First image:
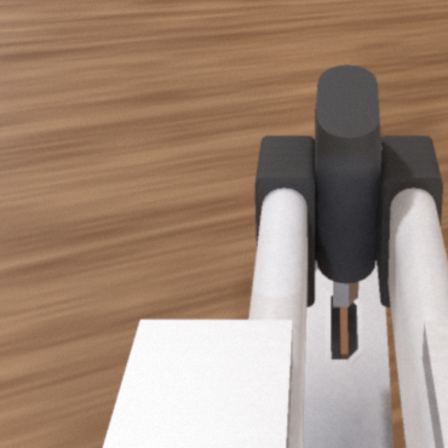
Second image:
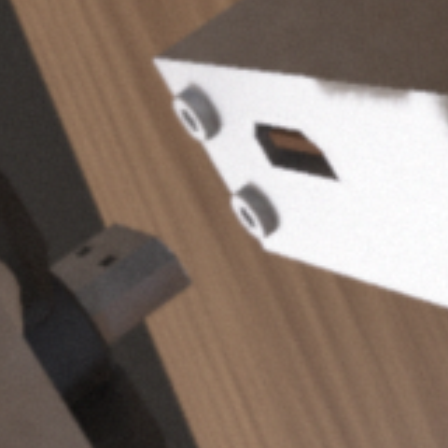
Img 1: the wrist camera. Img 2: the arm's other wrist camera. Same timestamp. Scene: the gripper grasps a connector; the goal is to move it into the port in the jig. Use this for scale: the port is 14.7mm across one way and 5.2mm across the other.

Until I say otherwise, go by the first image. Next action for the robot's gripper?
It's lined up and straight, so guide it straight in.
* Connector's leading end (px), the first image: [345, 276]
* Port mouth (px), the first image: [344, 326]
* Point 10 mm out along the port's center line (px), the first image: [344, 294]
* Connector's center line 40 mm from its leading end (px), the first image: [347, 110]
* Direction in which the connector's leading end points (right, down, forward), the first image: [0.00, 0.75, 0.67]
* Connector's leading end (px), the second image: [150, 249]
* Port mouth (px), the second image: [291, 149]
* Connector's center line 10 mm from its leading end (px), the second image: [54, 317]
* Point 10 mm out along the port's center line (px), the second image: [198, 215]
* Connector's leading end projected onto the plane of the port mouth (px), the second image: [291, 149]
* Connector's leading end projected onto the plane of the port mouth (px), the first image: [344, 326]
